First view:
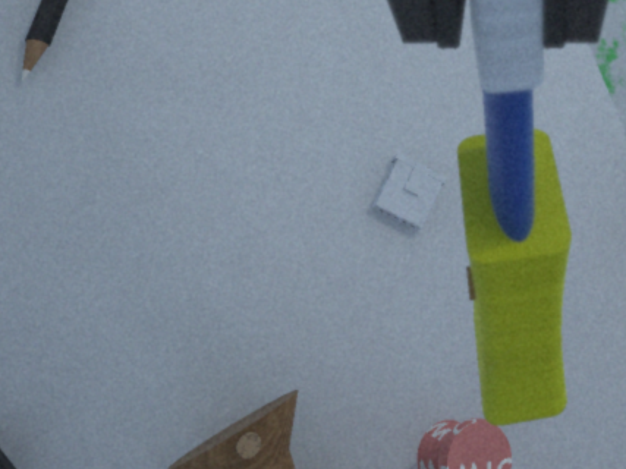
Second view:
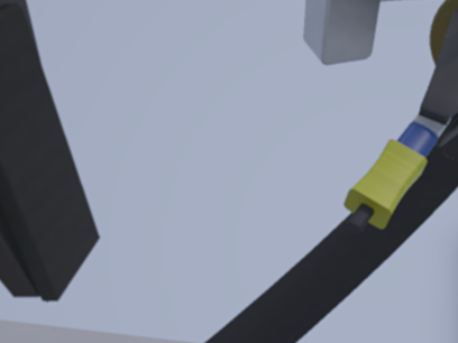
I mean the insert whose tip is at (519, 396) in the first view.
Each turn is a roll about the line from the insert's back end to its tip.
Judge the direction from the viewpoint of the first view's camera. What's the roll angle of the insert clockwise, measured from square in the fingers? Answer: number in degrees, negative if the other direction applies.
-10
